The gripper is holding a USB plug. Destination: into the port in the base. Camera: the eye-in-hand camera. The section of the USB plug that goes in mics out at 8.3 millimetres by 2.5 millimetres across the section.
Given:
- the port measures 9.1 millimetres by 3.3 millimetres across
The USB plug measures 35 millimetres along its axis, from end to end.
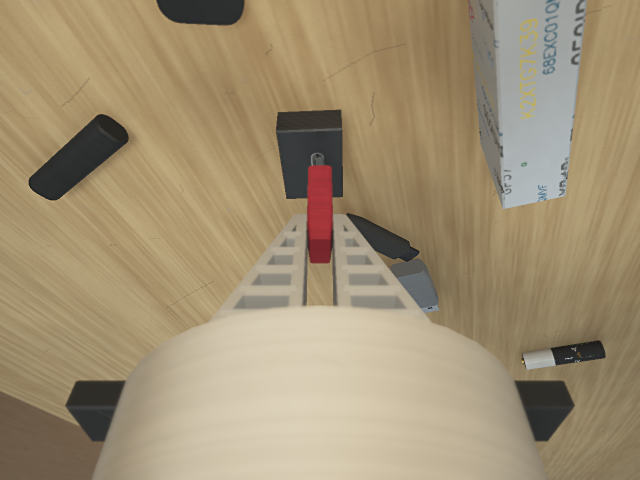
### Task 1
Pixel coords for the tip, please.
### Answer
(320, 166)
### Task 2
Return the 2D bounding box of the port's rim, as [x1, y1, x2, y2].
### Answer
[312, 153, 323, 174]
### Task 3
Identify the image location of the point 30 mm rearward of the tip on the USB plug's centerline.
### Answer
(319, 237)
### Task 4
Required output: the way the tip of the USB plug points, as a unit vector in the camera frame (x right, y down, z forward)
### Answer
[0.00, -0.78, 0.63]
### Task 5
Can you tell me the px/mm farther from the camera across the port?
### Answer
2.3
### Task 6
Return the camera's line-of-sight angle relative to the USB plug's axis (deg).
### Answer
42 degrees
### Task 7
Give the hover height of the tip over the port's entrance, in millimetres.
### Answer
2 mm
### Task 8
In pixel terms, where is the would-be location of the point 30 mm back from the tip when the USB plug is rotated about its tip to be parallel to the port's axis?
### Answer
(319, 237)
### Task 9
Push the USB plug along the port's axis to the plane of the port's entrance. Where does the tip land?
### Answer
(320, 162)
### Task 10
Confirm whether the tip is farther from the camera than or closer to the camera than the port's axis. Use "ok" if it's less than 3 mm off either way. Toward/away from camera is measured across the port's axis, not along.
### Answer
ok
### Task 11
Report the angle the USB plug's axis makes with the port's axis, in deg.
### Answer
0 degrees
